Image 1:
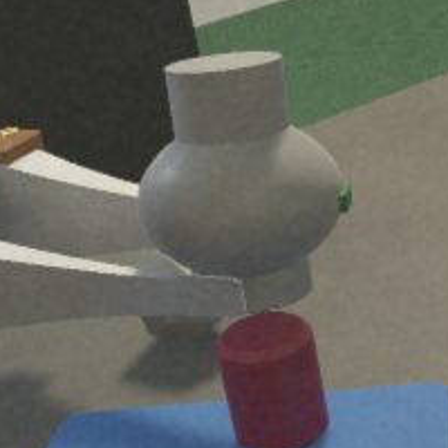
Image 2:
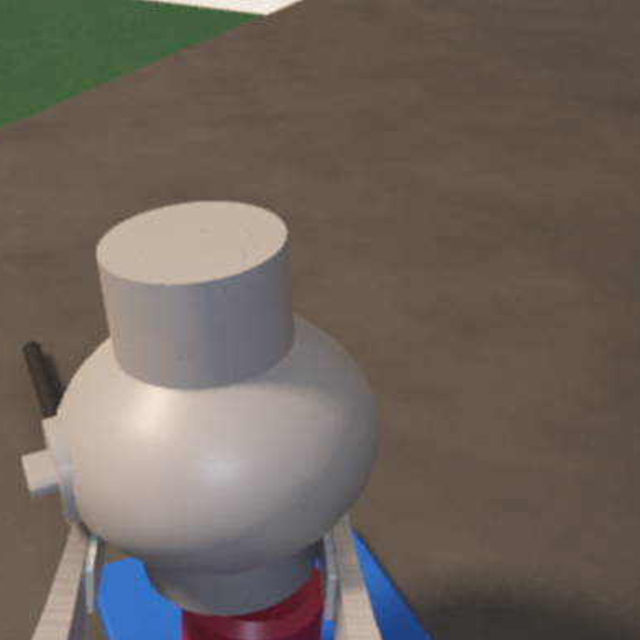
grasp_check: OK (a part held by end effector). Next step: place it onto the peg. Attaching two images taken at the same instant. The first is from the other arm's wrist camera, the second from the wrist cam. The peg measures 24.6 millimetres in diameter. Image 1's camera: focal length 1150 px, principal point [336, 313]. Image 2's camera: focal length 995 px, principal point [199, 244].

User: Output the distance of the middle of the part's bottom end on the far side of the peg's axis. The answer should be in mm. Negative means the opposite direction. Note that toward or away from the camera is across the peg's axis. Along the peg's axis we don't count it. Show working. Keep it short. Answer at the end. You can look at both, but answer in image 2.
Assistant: Image 2: lower end at [230, 549], peg at [252, 575]
Image 1: lower end at [254, 293], peg at [262, 331]
Let g be the gap along the axis, d the offset away from image 2's camera, and s the offset to the right in image 2
s ≈ -3.9 mm
In image 2 it looks 3.8 mm out along the axis: 0.72 g + 0.69 d + 0.01 s = 3.8
In image 1 it looks 9.5 mm out along the axis: 0.89 g - 0.27 d - 0.36 s = 9.5
Solving: g = 8.2 mm, d = -3.0 mm
Answer: -3.0
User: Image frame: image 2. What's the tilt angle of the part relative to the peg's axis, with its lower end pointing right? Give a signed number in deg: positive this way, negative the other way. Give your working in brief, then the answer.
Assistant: Lower end at [230, 549]
50 mm back along its center line: [196, 281]
If it were straight, that would be at [238, 279]
The difference has a component of 41.5 px left
At about 6.98 px/mm, that's 41.5 / 6.98 = 5.9 mm
Its top leans asin(5.9 / 50) = 7° that way, so its lower end points right
Answer: 7
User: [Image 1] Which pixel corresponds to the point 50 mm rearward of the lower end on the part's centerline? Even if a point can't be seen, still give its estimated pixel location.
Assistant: [227, 90]
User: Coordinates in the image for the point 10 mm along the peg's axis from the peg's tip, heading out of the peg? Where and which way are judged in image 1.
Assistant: [254, 294]
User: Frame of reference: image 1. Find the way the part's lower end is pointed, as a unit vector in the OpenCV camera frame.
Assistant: [0.10, 0.93, 0.35]
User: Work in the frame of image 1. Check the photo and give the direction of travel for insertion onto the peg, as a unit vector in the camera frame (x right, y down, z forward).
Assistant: [0.15, 0.88, 0.45]
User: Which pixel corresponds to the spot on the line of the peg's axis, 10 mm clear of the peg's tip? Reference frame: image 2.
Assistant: [254, 530]
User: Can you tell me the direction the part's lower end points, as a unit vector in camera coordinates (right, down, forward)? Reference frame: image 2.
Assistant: [0.11, 0.90, 0.42]
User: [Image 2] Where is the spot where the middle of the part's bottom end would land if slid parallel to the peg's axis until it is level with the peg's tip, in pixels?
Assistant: [229, 587]
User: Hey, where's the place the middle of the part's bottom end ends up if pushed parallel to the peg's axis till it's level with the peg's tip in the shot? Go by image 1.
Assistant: [260, 322]
